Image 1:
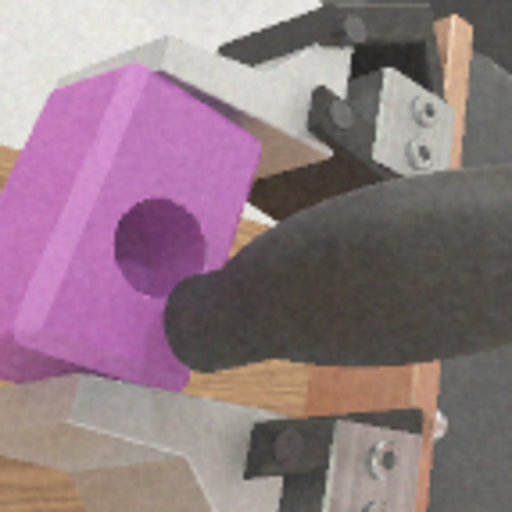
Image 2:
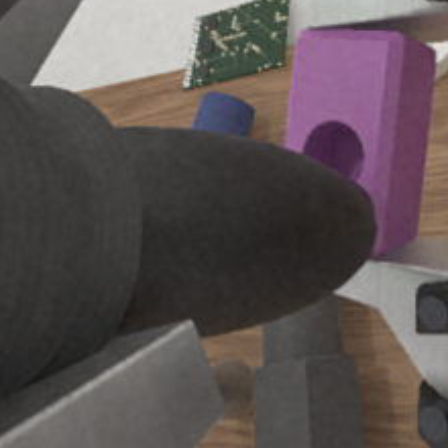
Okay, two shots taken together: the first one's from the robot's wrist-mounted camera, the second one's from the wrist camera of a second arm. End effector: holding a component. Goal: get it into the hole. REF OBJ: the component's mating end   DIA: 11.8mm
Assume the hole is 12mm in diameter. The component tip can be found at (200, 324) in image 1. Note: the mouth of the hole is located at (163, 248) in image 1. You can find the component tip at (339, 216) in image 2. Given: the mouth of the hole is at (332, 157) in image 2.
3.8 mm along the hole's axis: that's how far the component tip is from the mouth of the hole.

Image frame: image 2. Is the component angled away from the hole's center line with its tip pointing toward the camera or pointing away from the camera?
Away
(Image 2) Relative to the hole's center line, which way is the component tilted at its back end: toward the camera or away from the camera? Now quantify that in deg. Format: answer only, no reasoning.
Toward, 10°
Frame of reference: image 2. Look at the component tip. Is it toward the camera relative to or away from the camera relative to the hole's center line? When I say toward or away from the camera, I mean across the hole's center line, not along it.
Toward
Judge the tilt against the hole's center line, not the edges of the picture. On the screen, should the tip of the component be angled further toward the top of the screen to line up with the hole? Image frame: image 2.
Yes
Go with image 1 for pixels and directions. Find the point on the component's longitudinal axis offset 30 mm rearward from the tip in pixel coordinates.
(432, 271)
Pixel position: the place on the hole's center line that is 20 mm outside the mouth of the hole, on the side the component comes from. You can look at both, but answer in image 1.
(289, 220)
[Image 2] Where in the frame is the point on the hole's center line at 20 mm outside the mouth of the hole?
(247, 162)
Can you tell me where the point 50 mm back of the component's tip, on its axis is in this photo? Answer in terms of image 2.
(29, 236)
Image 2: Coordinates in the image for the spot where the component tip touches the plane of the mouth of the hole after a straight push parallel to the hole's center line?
(352, 213)
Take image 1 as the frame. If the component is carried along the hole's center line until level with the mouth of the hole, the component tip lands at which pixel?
(177, 328)
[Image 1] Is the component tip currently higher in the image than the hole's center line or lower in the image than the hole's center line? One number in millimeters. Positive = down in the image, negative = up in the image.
+9.7
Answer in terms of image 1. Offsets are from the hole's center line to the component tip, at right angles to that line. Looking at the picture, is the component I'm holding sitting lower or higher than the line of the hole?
lower
